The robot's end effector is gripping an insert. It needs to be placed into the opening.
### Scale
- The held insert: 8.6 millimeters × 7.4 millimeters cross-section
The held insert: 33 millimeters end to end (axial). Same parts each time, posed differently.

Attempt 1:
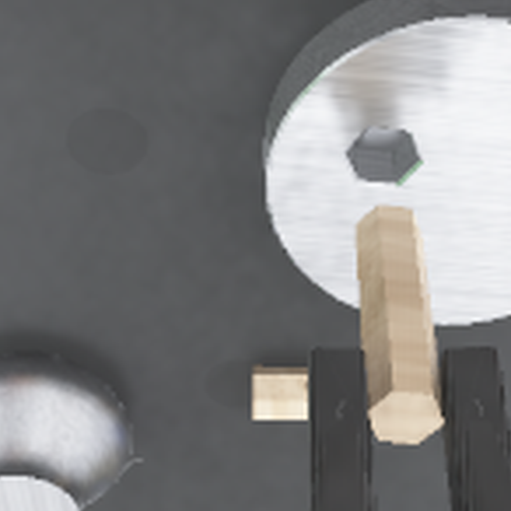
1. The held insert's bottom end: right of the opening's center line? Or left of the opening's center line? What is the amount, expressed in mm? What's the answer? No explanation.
left, 0.4 mm

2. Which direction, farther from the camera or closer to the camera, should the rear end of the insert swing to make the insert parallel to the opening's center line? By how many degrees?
farther, 3.1 degrees

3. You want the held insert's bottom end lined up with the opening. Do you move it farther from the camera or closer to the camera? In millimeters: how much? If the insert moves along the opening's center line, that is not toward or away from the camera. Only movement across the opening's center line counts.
closer, 2.2 mm

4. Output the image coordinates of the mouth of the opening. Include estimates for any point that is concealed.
(383, 158)

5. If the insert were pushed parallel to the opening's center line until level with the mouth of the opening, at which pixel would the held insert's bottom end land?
(381, 172)

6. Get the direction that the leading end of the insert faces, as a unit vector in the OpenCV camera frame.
[0.02, -0.59, 0.81]

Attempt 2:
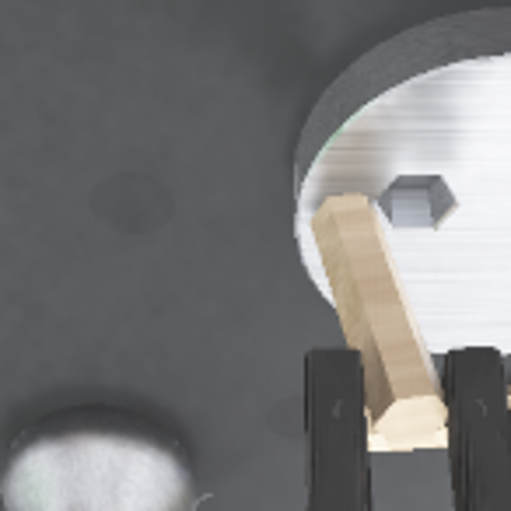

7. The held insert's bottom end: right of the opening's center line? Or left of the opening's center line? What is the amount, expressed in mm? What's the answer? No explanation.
left, 9.0 mm

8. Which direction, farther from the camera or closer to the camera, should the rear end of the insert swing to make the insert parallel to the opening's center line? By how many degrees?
farther, 0.5 degrees

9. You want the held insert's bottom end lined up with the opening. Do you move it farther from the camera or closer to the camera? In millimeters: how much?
closer, 0.2 mm

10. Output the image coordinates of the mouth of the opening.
(416, 204)

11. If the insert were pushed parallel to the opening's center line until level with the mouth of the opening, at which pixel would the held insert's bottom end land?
(343, 213)

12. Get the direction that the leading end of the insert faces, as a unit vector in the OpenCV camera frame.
[-0.18, -0.64, 0.75]

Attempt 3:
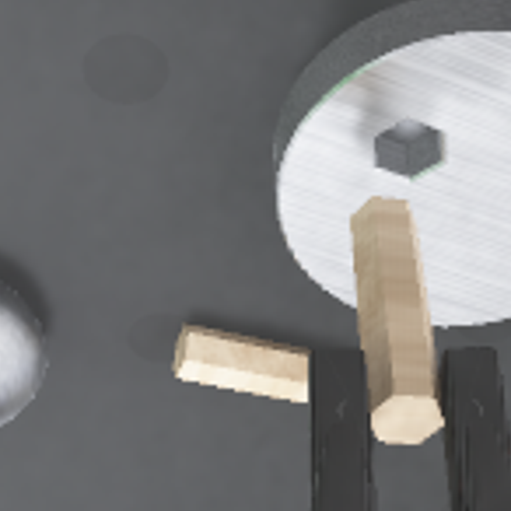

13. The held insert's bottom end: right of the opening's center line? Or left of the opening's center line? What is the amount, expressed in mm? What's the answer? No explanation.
left, 4.6 mm

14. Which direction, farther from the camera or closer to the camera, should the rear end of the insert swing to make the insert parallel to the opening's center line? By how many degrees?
farther, 2.5 degrees

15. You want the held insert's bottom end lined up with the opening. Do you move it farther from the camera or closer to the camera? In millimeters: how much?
closer, 0.8 mm

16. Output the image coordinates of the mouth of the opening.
(409, 151)

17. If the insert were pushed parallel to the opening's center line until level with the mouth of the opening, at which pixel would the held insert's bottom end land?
(374, 162)

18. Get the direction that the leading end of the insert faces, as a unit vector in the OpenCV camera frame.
[0.00, -0.63, 0.78]

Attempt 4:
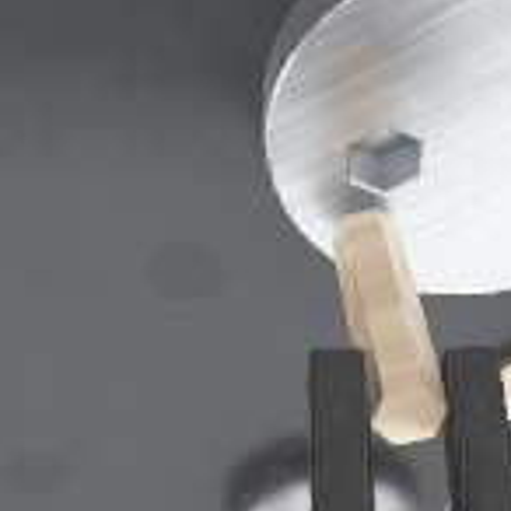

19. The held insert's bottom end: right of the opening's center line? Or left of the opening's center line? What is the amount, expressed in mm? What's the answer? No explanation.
left, 3.6 mm

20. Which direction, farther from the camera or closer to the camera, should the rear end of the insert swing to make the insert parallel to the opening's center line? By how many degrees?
farther, 4.4 degrees

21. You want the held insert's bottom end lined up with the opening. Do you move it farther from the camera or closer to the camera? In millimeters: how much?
closer, 8.7 mm

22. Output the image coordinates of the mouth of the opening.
(385, 162)

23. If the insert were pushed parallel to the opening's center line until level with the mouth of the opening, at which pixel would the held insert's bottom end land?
(363, 220)

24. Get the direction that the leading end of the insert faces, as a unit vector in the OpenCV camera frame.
[-0.08, -0.56, 0.83]

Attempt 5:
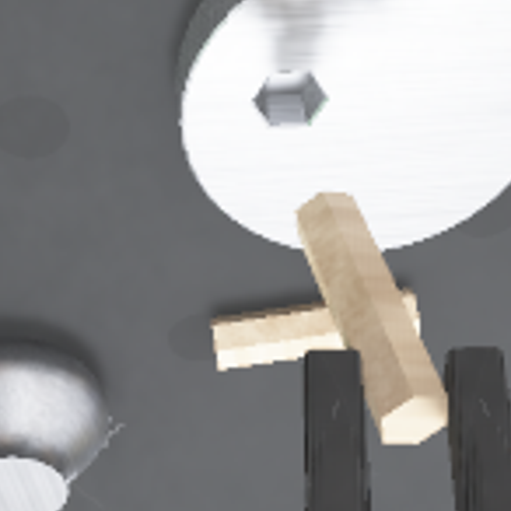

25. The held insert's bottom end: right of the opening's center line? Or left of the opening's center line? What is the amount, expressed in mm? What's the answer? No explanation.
right, 1.3 mm

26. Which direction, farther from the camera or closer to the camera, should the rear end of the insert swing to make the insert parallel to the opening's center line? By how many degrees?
closer, 4.0 degrees

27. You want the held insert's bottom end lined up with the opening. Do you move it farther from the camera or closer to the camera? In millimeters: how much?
closer, 0.7 mm

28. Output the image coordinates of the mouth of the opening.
(289, 101)

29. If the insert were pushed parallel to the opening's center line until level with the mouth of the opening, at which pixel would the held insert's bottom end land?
(300, 103)

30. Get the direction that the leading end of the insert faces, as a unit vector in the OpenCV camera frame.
[-0.26, -0.66, 0.71]

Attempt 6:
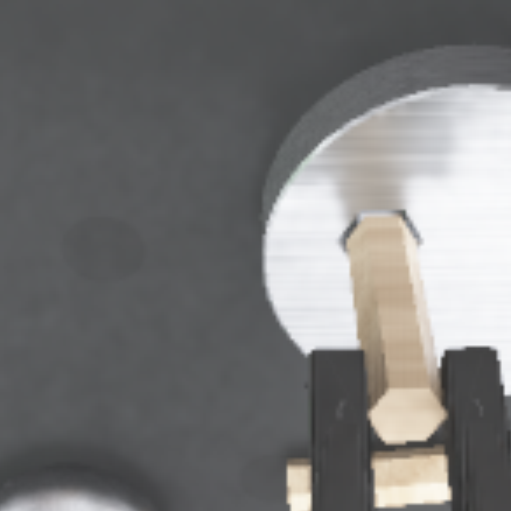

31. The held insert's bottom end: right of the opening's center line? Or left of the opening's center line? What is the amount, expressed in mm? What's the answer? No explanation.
right, 0.1 mm

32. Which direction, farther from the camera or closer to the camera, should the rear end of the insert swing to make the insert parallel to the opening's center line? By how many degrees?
farther, 3.7 degrees

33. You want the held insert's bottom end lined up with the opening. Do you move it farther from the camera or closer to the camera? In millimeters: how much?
farther, 0.4 mm

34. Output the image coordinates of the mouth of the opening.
(380, 241)

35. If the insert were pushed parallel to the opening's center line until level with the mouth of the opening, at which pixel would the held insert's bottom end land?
(380, 238)

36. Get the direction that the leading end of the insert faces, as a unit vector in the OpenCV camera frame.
[-0.01, -0.54, 0.84]

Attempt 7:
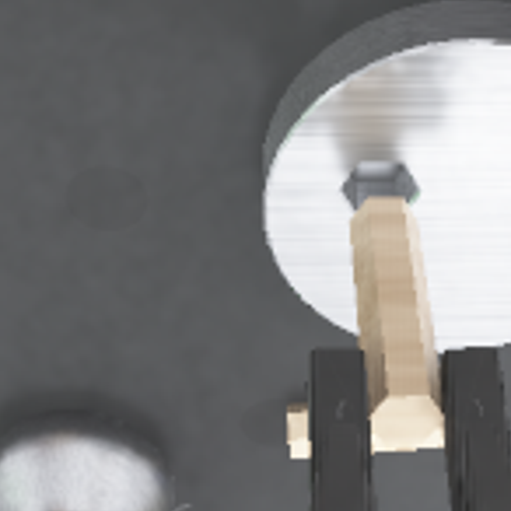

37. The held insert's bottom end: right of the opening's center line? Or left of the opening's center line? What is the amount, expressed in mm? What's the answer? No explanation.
0.0 mm

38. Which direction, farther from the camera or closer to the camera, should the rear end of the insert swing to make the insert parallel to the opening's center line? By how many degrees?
0.0 degrees

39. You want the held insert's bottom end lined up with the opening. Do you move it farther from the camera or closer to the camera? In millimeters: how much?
0.0 mm

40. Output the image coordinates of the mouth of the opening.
(380, 192)

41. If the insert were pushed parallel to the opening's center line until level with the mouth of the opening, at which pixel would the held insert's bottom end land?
(380, 192)

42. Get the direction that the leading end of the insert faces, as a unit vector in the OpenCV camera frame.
[0.00, -0.63, 0.78]

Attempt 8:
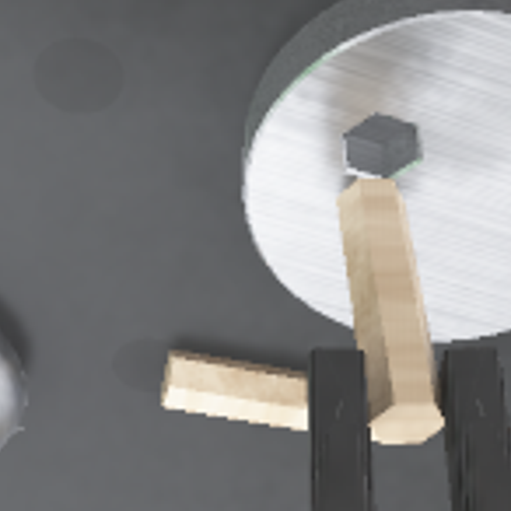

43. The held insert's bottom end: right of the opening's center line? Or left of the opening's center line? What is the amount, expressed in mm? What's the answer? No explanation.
left, 2.1 mm

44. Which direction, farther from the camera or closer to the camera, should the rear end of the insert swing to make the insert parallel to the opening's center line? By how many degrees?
closer, 8.1 degrees

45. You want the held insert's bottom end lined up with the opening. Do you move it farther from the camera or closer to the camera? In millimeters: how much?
closer, 6.5 mm

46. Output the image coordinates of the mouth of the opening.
(381, 149)

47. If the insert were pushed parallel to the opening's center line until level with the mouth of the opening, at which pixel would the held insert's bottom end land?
(369, 193)

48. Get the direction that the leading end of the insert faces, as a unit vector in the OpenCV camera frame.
[-0.06, -0.72, 0.69]
